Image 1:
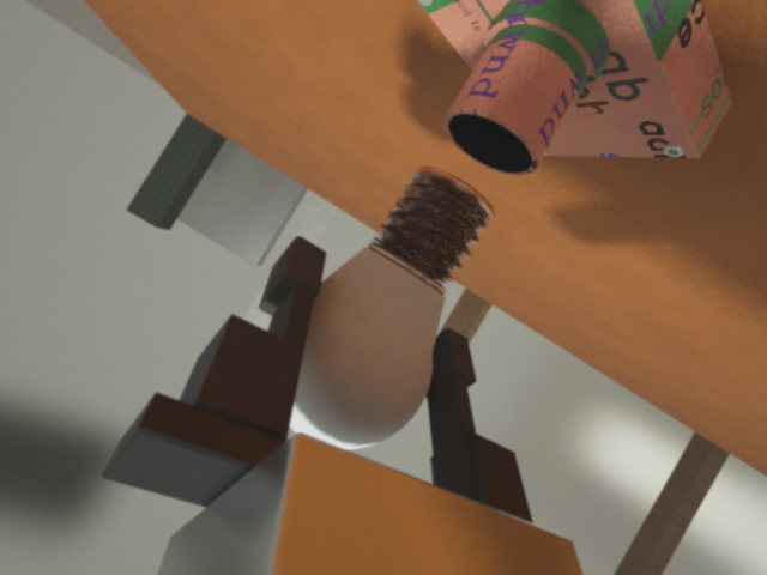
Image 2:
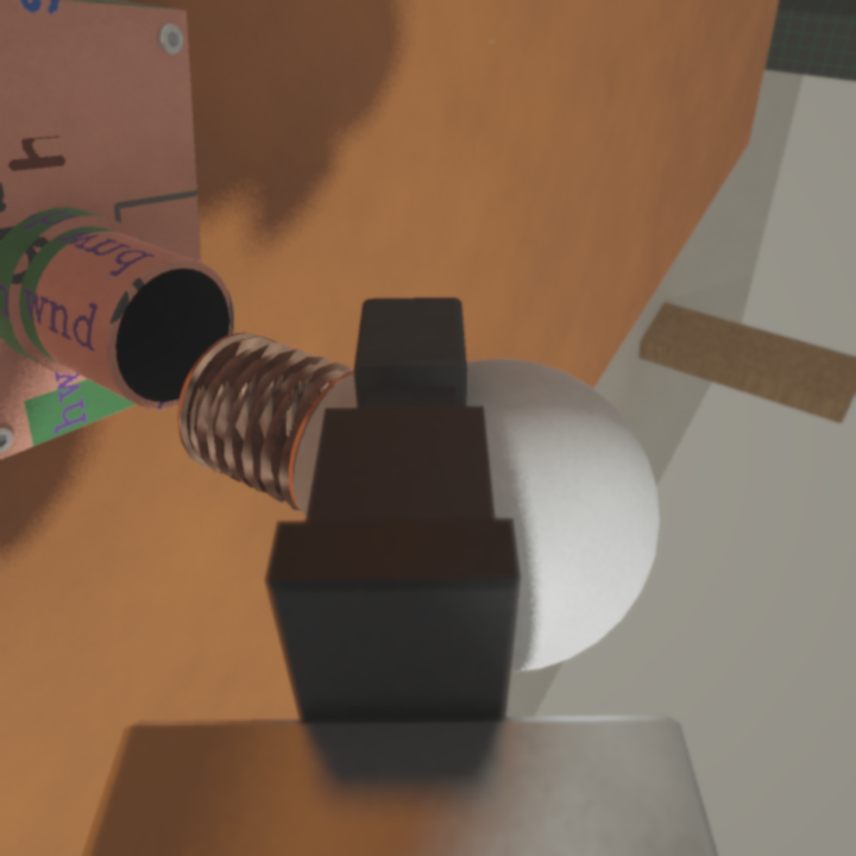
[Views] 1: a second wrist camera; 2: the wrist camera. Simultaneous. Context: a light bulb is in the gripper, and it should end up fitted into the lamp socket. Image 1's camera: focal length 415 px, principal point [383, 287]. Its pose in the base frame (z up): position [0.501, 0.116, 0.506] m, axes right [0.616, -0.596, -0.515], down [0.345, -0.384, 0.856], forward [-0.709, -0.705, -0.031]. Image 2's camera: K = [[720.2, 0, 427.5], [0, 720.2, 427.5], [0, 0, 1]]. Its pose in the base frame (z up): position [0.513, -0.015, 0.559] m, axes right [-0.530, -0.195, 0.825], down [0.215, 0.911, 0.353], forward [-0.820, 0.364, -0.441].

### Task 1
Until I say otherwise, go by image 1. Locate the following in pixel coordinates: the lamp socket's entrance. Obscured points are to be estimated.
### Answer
[488, 145]
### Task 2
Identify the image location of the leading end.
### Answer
[455, 191]
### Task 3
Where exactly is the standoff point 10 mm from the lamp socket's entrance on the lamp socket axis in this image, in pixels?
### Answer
[471, 174]
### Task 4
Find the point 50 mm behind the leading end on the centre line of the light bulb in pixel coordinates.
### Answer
[358, 346]
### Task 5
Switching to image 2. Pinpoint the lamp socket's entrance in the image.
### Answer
[177, 336]
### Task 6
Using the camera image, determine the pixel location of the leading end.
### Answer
[228, 398]
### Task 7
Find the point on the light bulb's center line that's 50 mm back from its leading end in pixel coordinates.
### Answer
[472, 499]
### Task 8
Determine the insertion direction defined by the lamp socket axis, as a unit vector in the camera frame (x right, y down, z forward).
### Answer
[-0.83, -0.35, 0.44]
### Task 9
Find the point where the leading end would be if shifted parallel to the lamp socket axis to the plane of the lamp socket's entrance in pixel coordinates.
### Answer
[160, 366]
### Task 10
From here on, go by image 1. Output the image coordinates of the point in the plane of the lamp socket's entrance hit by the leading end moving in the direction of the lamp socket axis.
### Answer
[490, 134]
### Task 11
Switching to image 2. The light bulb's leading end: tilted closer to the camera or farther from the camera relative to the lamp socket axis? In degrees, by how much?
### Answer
Closer, 2.0°
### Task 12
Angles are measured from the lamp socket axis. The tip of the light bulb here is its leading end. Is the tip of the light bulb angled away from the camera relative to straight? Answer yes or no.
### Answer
no
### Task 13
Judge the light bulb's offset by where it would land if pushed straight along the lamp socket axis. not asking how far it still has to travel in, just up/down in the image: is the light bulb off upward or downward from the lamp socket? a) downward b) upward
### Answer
a
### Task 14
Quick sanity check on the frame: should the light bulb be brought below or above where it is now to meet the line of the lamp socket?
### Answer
Above
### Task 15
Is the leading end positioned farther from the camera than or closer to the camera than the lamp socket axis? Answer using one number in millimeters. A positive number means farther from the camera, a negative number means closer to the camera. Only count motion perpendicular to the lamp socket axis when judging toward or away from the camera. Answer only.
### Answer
-0.5
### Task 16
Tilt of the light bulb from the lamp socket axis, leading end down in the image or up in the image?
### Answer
Down
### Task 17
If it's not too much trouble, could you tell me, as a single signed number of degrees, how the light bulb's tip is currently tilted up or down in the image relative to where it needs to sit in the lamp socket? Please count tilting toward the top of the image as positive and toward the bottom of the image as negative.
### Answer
-2.2°
